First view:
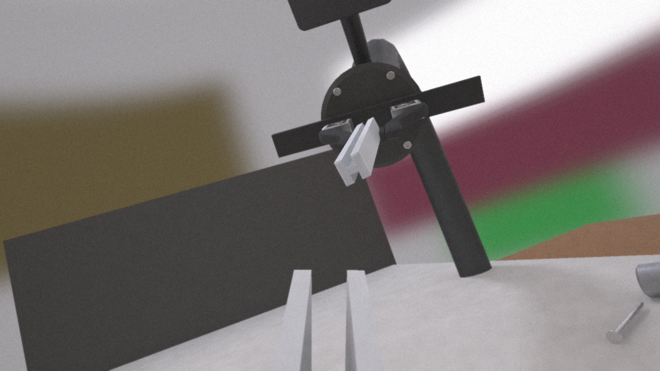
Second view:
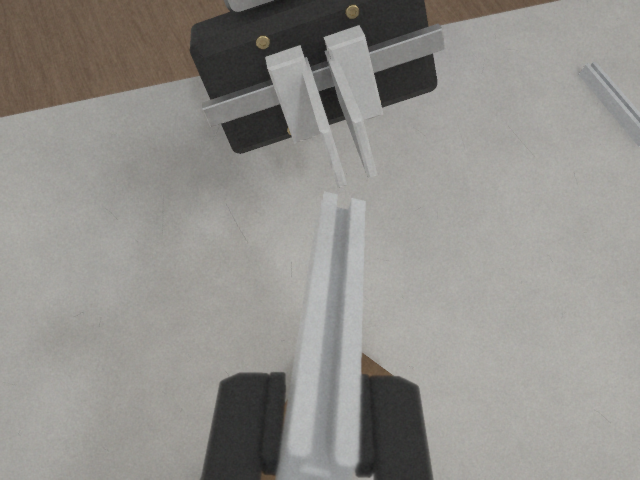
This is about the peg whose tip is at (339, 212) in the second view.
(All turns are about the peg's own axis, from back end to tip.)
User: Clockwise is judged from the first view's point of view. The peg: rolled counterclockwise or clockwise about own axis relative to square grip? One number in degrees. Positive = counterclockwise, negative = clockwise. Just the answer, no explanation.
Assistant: 12
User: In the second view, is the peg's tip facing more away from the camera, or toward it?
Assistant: Away
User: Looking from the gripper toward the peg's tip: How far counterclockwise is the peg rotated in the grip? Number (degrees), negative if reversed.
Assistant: -12
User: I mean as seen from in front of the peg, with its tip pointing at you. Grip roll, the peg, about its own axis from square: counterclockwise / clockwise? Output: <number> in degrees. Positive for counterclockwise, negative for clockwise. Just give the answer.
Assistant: 12
